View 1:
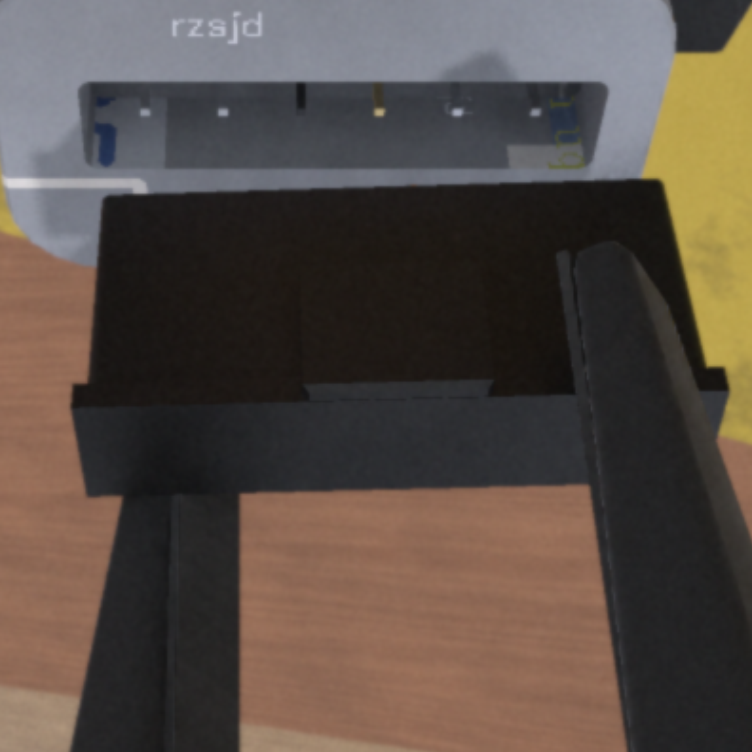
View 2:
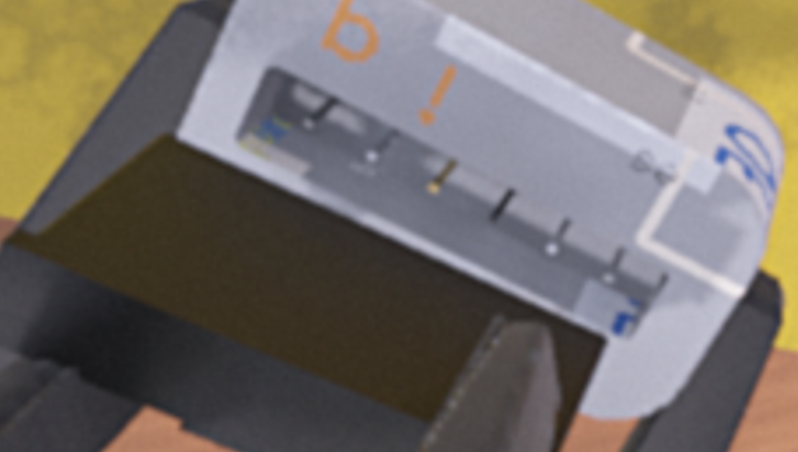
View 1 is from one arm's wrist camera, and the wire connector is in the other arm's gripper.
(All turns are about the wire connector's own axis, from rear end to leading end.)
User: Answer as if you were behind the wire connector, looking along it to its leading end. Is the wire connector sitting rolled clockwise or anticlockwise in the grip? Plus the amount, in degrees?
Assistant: Clockwise, 31°

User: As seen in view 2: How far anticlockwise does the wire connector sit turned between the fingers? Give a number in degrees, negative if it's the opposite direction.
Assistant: -31
